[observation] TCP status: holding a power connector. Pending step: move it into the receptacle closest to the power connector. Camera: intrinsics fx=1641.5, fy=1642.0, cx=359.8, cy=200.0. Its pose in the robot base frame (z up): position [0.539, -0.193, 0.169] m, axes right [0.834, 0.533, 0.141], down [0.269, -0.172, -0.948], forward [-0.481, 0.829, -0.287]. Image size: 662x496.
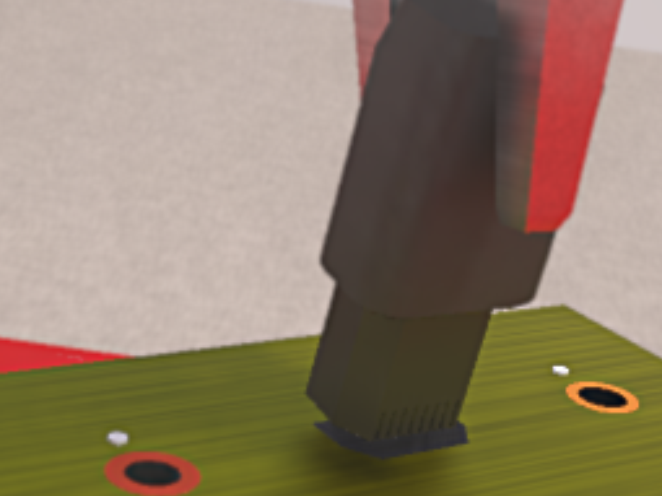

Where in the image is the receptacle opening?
(399, 431)

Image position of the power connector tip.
(389, 410)

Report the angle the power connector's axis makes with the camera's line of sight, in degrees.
59°

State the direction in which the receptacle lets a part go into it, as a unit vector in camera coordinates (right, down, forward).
[-0.14, 0.95, 0.29]

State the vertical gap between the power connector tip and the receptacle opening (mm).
1.7 mm

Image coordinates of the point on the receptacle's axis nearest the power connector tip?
(401, 417)

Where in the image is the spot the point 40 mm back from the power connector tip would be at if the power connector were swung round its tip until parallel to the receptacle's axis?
(444, 62)

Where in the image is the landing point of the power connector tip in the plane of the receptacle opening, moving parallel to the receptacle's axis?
(387, 424)

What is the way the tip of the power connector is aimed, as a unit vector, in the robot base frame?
[-0.16, 0.07, -0.98]

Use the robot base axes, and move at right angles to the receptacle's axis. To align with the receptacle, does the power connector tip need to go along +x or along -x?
+x

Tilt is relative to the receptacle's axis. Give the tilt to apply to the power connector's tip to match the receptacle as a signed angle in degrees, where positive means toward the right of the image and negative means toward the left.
+6°

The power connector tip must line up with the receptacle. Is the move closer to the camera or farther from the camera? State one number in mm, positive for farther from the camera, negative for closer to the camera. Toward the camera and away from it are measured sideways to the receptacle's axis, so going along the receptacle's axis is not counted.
-1.4

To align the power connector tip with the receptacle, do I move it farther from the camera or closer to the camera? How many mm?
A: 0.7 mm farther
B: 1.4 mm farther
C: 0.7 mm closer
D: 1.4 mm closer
D

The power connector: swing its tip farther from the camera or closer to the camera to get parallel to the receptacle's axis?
Closer

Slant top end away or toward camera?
away

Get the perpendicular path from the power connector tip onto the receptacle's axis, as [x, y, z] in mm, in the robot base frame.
[2.0, -0.5, 0.0]

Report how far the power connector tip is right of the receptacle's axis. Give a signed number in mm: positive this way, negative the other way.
-1.5

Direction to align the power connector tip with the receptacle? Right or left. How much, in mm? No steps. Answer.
Right, 1.5 mm
